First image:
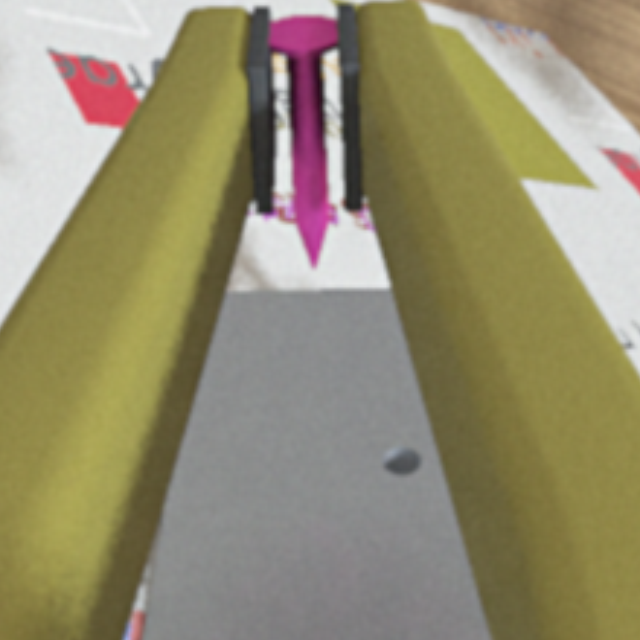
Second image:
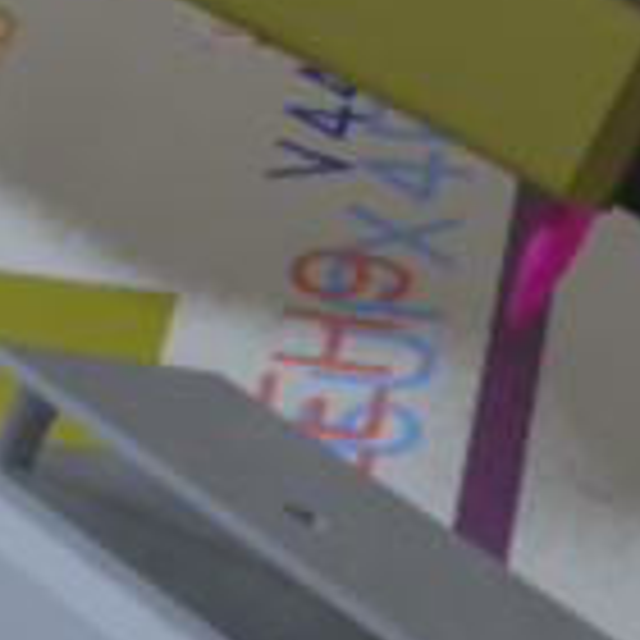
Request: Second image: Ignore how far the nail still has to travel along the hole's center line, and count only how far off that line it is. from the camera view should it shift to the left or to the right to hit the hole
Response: to the left

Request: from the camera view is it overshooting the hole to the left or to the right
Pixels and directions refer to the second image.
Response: to the right

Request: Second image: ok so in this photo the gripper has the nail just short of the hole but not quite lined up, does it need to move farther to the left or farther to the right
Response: farther to the left

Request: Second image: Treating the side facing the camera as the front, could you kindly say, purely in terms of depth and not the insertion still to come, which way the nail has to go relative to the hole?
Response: Toward the front

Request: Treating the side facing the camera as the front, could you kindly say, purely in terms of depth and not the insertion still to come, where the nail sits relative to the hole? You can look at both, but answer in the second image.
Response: Behind it
